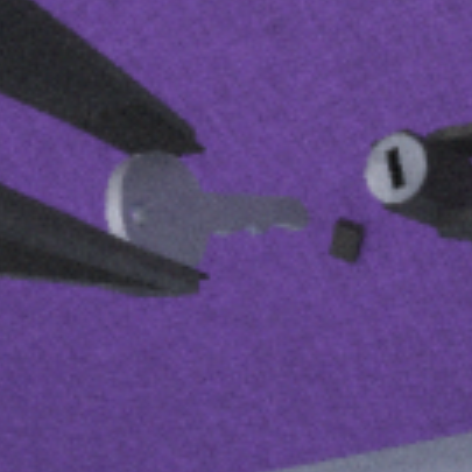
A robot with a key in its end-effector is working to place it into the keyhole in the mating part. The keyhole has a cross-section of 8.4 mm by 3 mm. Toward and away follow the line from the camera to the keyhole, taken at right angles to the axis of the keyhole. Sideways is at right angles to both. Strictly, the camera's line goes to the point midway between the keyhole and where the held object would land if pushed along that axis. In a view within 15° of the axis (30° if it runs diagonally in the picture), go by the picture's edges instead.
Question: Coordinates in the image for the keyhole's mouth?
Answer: [395, 168]
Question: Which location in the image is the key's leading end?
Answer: [304, 217]
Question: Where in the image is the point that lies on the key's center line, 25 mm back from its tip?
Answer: [225, 215]
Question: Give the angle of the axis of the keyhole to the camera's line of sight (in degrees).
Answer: 35
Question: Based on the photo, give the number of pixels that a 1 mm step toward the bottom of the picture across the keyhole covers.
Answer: 5.1
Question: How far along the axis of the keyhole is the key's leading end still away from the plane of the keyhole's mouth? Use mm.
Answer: 3.7 mm
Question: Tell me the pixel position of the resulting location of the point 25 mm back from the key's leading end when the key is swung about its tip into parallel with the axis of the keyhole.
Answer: [220, 192]
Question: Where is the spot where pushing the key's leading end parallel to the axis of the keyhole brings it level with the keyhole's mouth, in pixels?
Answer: [315, 220]
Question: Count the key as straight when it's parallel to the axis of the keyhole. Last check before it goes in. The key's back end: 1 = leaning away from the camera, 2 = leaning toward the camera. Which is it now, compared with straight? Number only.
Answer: 2
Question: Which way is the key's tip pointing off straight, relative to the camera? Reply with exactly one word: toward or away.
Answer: away
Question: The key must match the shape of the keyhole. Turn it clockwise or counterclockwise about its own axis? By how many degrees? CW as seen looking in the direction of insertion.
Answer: 9° counterclockwise
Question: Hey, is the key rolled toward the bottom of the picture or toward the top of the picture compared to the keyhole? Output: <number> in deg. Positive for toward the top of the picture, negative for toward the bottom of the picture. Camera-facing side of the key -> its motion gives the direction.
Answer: -9
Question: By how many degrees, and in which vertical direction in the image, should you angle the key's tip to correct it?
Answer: 8° down
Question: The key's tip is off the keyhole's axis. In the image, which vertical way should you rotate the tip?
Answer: Down
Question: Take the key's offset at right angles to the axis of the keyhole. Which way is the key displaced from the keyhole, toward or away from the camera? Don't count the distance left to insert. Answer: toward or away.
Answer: away
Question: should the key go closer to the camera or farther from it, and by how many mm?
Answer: closer to the camera, 14.2 mm
